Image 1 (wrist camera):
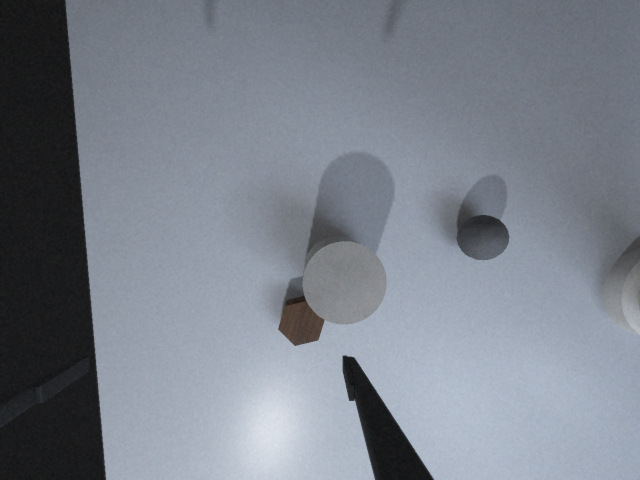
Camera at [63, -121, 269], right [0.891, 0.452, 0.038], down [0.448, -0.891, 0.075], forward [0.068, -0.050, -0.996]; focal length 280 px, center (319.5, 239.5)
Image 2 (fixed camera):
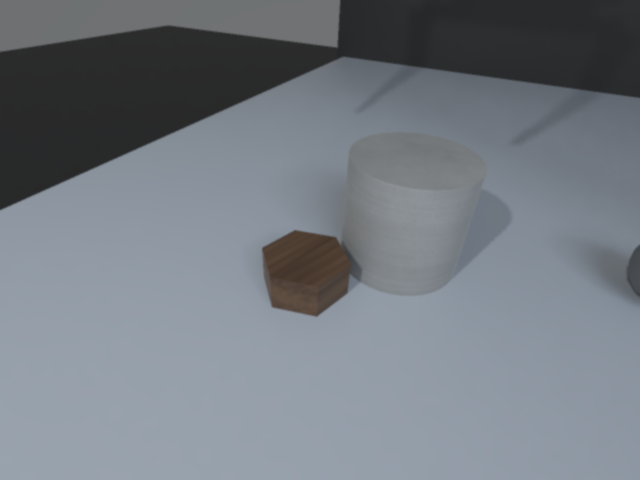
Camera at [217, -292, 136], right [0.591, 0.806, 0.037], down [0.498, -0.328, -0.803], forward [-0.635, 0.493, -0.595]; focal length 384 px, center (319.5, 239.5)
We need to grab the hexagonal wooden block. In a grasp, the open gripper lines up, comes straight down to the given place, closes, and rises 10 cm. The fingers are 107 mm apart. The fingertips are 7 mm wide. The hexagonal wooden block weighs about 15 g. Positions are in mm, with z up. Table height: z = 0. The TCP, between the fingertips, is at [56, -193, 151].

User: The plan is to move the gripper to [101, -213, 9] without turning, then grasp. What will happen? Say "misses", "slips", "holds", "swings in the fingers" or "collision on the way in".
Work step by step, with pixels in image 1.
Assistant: Open fingertips: [245, 323] and [357, 324]
Their height above the table: 9 mm
Way in: clear.
The fingers overlap it by 10 mm from their tips.
Width at the pads: 40 mm
Once gripped, the pads press on it about 10° from head-on.
Weight: about 15 g
Center of mass: [302, 319], 4 mm horizontally from the middle of where it's gripped
The pads can hold that.
Answer: holds

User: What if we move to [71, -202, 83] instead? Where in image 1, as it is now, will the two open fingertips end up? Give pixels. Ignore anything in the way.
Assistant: [185, 331] and [344, 331]

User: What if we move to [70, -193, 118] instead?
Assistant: [163, 342] and [358, 342]
